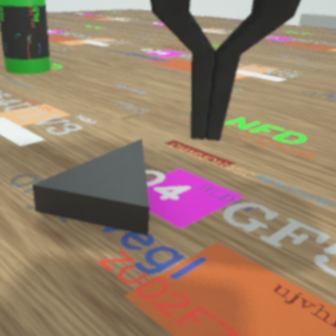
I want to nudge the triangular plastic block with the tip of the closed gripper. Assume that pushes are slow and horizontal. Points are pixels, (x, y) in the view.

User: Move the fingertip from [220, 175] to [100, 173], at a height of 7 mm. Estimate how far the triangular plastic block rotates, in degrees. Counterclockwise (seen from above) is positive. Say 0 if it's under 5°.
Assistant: 36
